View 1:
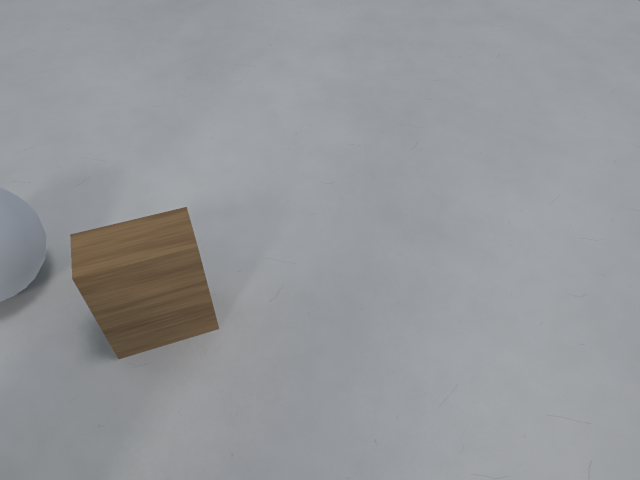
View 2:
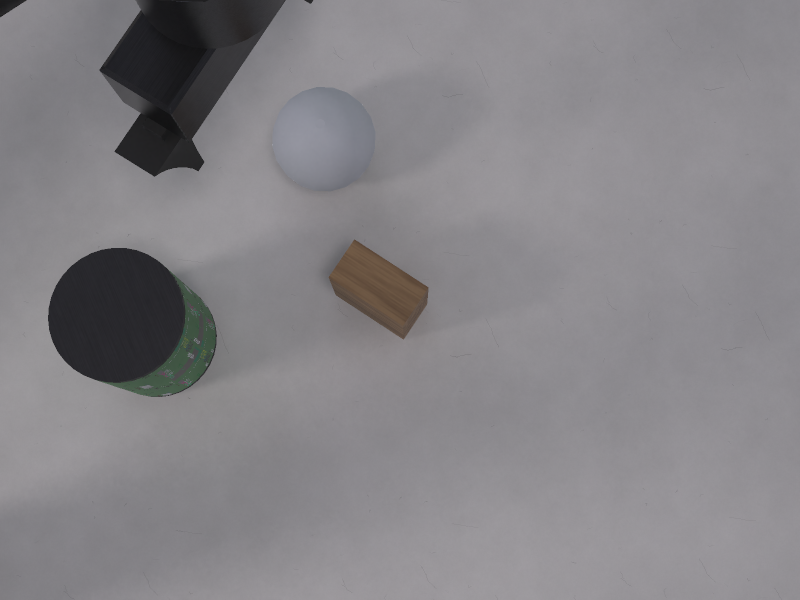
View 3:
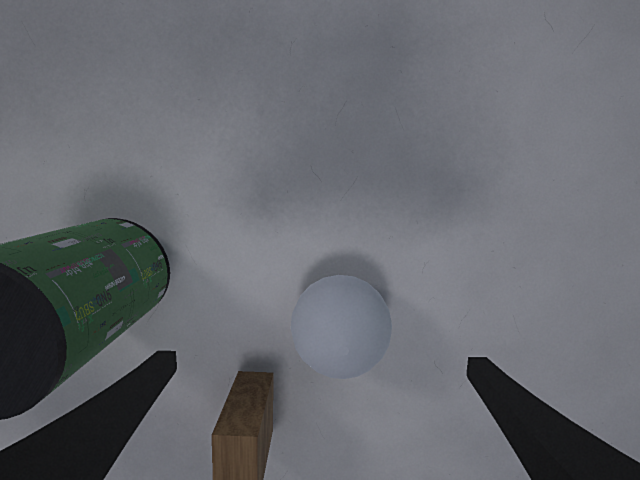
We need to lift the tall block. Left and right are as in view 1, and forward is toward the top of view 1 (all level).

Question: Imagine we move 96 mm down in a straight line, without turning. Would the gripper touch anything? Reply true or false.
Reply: false
